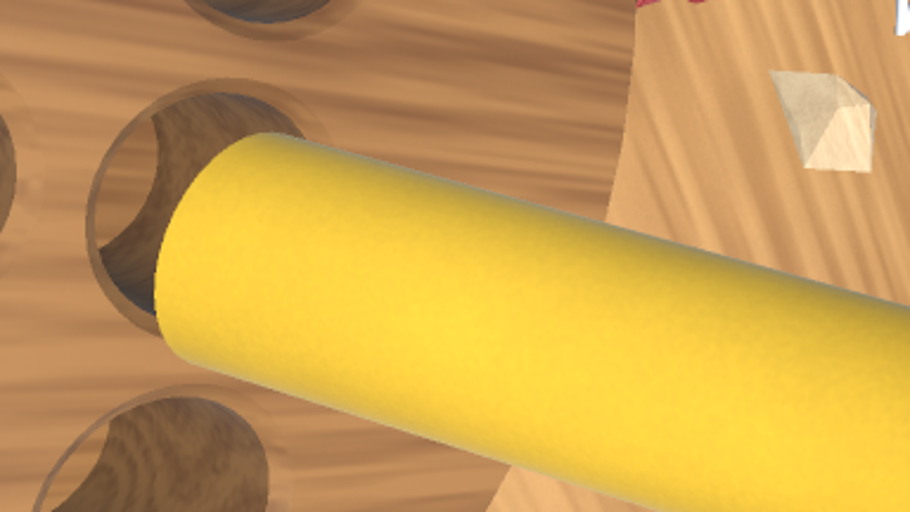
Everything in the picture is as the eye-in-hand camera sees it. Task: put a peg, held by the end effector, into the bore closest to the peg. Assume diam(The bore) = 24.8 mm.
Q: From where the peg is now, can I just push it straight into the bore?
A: No. Swing the peg's tail end 23 deg toward the camera, pivoting on its tip. Move the peg 3.1 mm up in the image and 1.1 mm away from the camera. Then push it straight in.
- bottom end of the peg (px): (244, 248)
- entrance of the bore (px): (224, 211)
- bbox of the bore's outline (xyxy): [104, 94, 330, 326]
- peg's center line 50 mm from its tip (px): (693, 381)
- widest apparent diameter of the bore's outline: 243 px
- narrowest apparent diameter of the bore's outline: 214 px
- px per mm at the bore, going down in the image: 9.7
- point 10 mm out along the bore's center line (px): (277, 226)
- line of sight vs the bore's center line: 31 deg
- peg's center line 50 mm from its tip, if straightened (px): (575, 352)
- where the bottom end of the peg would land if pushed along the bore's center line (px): (203, 236)
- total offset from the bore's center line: 3.3 mm
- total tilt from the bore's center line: 23 deg
